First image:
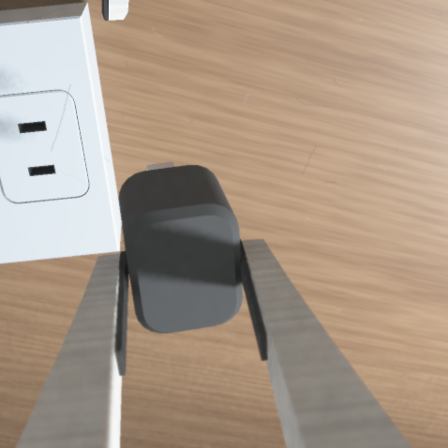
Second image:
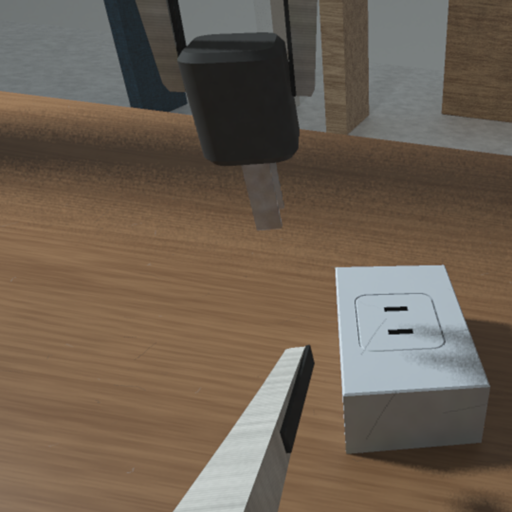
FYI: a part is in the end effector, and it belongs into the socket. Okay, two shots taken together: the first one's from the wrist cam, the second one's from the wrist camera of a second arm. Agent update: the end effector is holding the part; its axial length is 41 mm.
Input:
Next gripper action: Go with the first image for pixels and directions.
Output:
Tilt the part's back end 5° left, pivoting on its leading end. Shift the part 33.2 mm left and 8.3 mm farther from the camera. Then guide it straight in.
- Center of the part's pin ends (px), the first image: [162, 190]
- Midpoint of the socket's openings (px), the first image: [37, 149]
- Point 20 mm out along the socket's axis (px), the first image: [26, 176]
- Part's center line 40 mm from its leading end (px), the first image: [186, 273]
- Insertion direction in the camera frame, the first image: [-0.07, -0.52, 0.85]
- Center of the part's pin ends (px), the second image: [271, 218]
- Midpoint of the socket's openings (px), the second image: [398, 320]
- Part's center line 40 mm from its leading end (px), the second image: [233, 47]
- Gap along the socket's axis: 32.3 mm
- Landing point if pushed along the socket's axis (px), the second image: [284, 320]
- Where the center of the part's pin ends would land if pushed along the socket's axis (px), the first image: [159, 144]
